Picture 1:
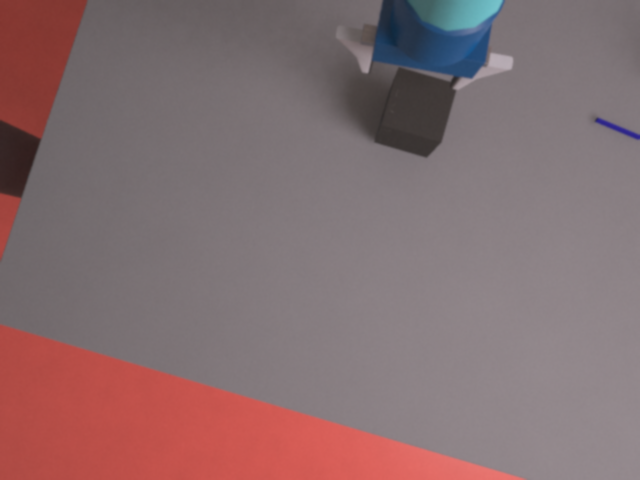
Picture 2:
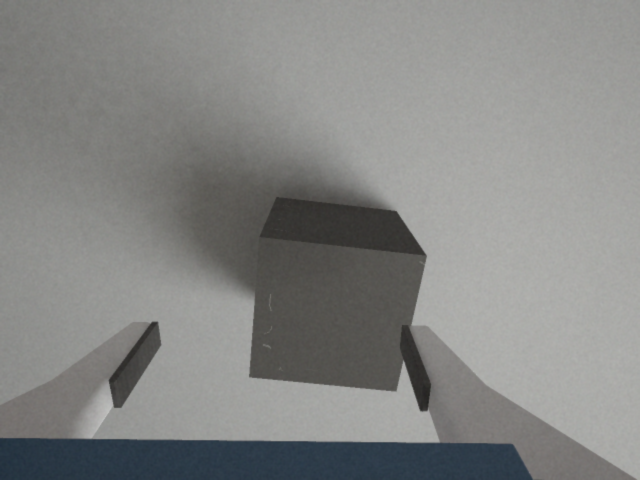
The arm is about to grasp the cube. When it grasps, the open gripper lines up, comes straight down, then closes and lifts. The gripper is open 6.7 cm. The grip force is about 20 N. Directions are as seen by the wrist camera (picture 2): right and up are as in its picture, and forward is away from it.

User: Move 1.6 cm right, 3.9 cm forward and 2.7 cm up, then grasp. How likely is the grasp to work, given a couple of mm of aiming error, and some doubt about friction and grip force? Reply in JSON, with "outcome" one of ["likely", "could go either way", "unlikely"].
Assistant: {"outcome": "likely"}

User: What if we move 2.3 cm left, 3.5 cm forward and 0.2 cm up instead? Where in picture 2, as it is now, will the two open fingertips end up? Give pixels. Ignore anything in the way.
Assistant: [135, 303] and [318, 306]

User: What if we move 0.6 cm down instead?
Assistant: [160, 354] and [400, 357]
